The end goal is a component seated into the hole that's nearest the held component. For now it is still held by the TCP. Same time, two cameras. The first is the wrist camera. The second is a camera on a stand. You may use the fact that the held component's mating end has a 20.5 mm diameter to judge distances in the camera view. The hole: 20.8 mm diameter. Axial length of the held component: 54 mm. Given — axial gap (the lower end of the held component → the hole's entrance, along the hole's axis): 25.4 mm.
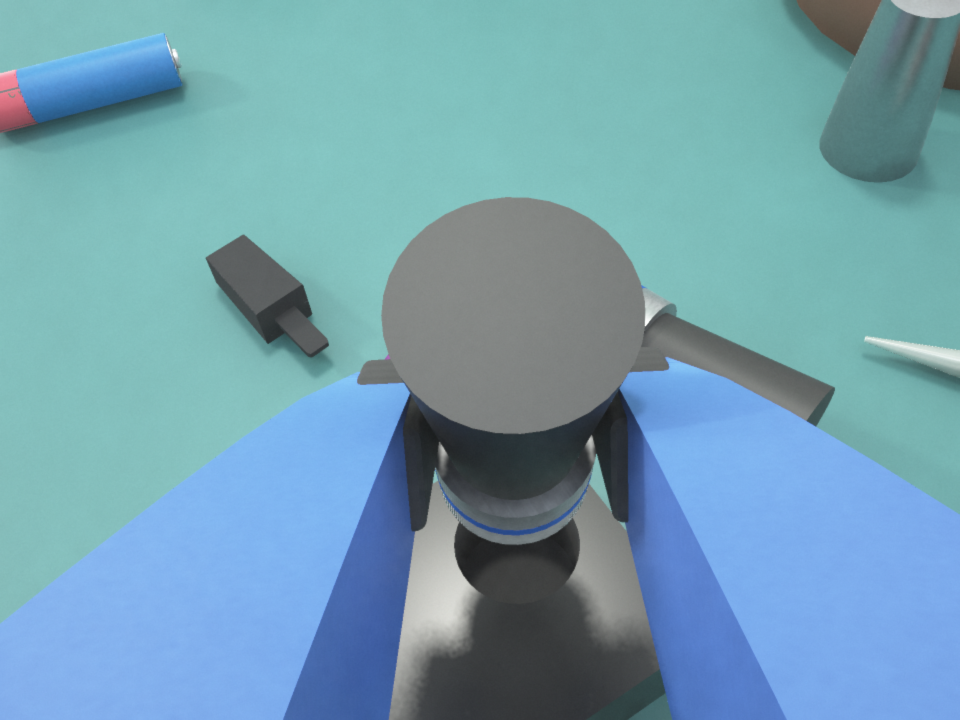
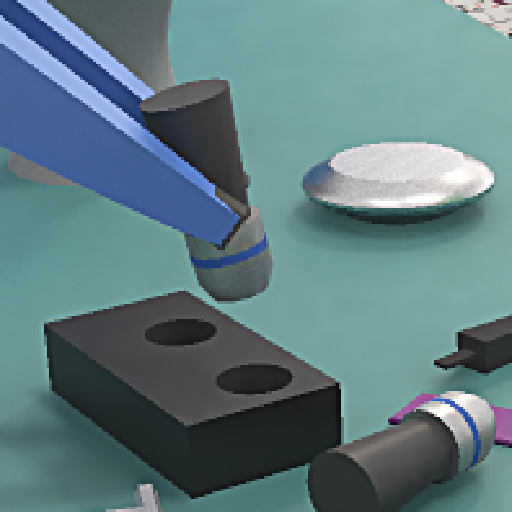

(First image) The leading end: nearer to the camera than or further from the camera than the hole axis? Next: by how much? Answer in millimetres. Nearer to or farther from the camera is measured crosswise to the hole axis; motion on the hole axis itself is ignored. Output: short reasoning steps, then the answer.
The first image: leading end at (513, 480), hole at (516, 542)
The second image: leading end at (241, 290), hole at (254, 378)
Let g be the gap along the axis, d the offset away from the first image's camera, and s the offset to the right in the first image
s ≈ -0.1 mm
In the first image it looks 8.6 mm out along the axis: 0.41 g + 0.91 d = 8.6
In the second image it looks 23.5 mm out along the axis: 0.92 g - 0.02 d - 0.39 s = 23.5
Solving: g = 25.5 mm, d = -2.0 mm
Final answer: 2.0 mm nearer
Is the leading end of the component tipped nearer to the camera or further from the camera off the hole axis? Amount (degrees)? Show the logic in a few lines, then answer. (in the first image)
If it were straight, the component would be seen about 28° from end-on
It's seen about 16° from end-on
Its top leans 28 - 16 = 12° nearer to the camera, so its leading end points further from the camera
Final answer: 12° further
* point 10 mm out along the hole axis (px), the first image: (515, 516)
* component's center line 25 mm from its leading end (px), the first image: (513, 420)
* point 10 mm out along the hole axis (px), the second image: (252, 344)
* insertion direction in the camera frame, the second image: [0.02, 0.90, 0.43]
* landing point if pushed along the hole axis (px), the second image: (247, 379)
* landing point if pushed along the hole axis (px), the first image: (516, 553)
